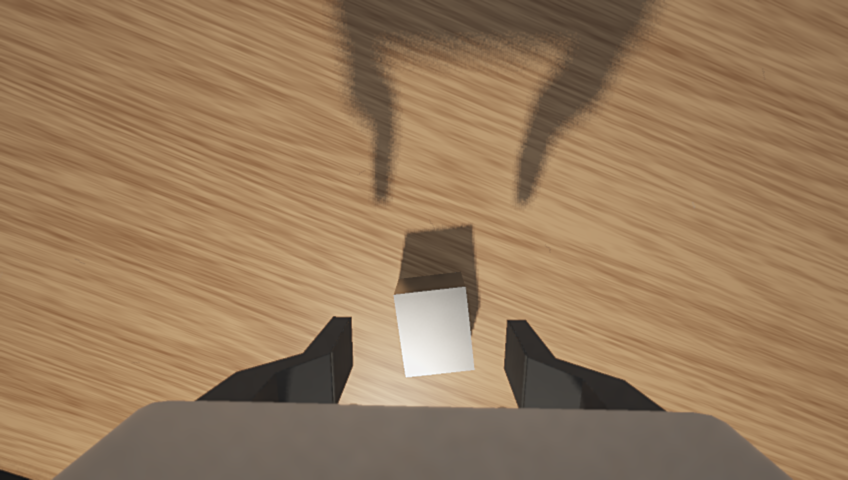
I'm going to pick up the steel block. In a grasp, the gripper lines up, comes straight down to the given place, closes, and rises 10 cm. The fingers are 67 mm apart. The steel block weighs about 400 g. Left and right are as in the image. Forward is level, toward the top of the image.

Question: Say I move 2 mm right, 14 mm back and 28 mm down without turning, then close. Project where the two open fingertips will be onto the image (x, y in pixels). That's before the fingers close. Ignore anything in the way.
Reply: (369, 339) and (495, 341)

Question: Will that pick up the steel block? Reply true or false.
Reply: false

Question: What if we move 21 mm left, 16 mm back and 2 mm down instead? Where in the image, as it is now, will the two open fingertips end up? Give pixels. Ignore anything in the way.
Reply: (310, 370) and (456, 373)

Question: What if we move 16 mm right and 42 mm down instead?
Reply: (397, 304) and (517, 306)

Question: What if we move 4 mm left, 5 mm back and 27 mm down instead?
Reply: (357, 325) and (485, 327)

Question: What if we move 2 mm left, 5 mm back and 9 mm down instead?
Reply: (353, 342) and (495, 345)
